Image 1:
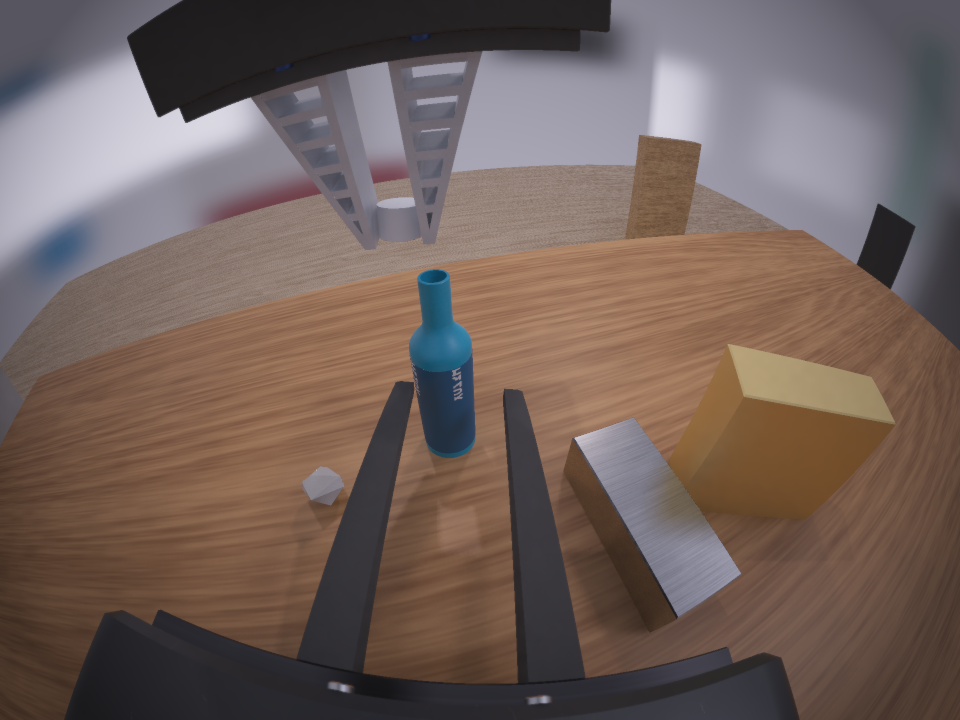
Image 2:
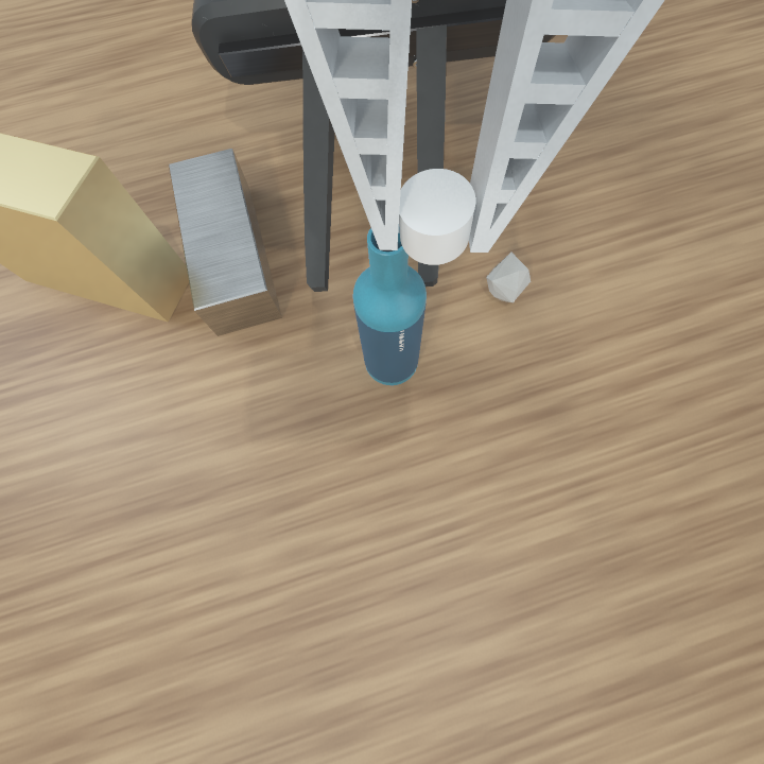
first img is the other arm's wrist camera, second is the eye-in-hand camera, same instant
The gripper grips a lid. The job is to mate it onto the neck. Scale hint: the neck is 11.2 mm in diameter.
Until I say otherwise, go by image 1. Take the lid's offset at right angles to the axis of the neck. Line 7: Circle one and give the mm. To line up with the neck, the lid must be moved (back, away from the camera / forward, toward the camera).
Forward, toward the camera, 10.6 mm

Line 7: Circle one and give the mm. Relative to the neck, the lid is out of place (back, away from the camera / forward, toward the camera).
Back, away from the camera, 10.6 mm

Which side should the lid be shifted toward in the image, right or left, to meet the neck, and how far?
Right, 9.2 mm

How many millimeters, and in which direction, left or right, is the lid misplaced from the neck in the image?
9.2 mm, left

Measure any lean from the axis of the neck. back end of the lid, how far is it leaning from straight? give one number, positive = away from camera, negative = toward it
+3°

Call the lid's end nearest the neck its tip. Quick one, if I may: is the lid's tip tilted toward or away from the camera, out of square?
Toward
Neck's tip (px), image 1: [433, 276]
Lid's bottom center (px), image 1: [401, 234]
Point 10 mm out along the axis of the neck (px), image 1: [430, 249]
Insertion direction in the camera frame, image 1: [0.03, 0.77, 0.64]
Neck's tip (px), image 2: [388, 237]
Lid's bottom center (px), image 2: [434, 234]
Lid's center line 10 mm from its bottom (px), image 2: [436, 206]
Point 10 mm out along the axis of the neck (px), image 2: [387, 210]
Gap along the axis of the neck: 12.2 mm
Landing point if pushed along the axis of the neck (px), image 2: [430, 265]
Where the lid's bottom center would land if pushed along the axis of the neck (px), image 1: [405, 265]
